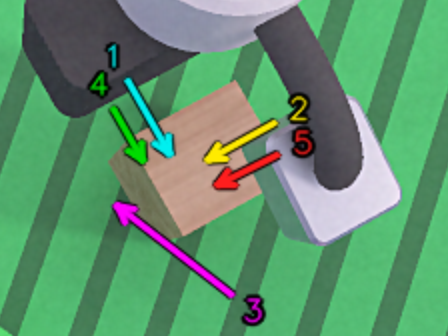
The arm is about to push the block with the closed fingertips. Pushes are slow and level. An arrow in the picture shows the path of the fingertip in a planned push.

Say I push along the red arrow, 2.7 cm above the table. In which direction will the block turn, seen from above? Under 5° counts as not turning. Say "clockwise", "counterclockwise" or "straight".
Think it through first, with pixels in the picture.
The push goes from (277, 155) to (217, 185).
In the picture, it goes mostly left.
The center of mass is at (191, 168). Projected to the push's height, it's at (186, 171).
The push's line passes below the center of mass.
Pushing left, below the center of mass, turns it clockwise.
Answer: clockwise
